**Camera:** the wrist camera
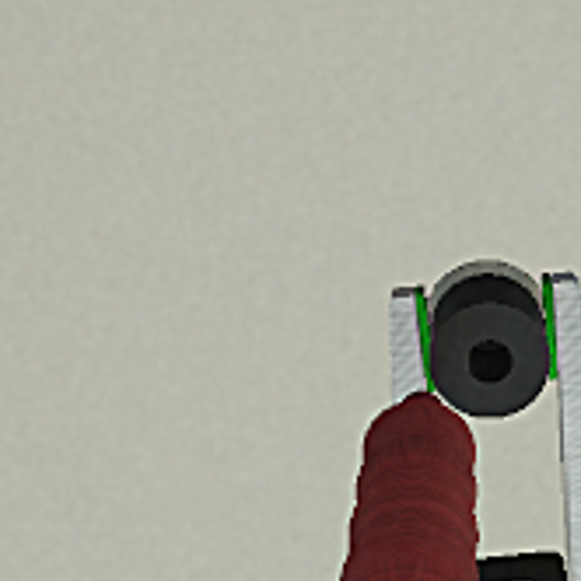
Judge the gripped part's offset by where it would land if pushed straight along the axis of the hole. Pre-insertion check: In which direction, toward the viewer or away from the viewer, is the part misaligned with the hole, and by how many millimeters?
Away from the viewer, 5.7 mm
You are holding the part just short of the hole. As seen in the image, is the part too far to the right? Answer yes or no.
No
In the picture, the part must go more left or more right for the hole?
More right
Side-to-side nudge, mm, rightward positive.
10.6 mm
